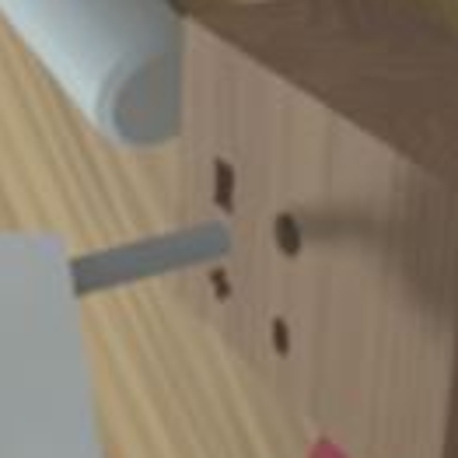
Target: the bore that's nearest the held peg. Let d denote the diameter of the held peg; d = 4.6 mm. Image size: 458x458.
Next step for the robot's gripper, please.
Shift the held peg 2 mm down in the image and 4 mm toward the camera. Then slide it straight in.
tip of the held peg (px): (221,238)
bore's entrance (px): (286,235)
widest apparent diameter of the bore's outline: 44 px
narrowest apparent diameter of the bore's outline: 22 px
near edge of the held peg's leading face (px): (229,236)
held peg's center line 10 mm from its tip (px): (146,258)
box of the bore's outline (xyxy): [274, 214, 298, 256]
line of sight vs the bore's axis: 60 degrees
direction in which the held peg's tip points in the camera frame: [0.93, -0.22, 0.30]
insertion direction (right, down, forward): [0.92, -0.21, 0.33]
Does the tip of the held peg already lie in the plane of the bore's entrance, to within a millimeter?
no
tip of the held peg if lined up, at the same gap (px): (238,247)
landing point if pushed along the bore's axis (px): (268,226)
